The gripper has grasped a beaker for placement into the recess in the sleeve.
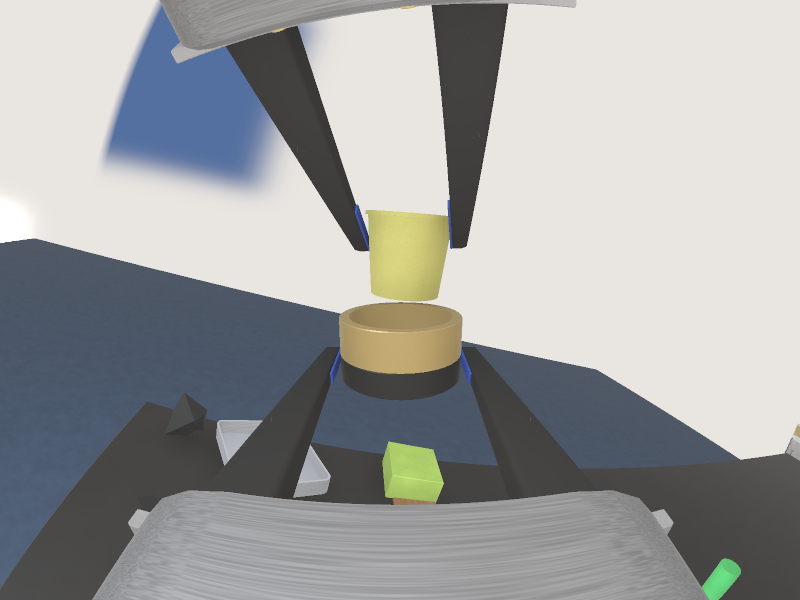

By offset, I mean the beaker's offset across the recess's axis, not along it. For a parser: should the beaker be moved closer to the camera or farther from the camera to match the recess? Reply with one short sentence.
It should be moved closer to the camera.

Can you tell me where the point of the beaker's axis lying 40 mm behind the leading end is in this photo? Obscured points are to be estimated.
[410, 217]

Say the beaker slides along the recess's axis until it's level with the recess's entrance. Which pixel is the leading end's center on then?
[404, 304]

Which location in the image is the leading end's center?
[404, 293]

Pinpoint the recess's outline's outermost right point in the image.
[452, 314]

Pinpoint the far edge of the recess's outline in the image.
[401, 303]

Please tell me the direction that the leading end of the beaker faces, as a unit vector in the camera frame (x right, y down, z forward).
[-0.08, 0.97, 0.23]

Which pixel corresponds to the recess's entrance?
[400, 314]

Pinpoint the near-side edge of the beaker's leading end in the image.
[404, 300]
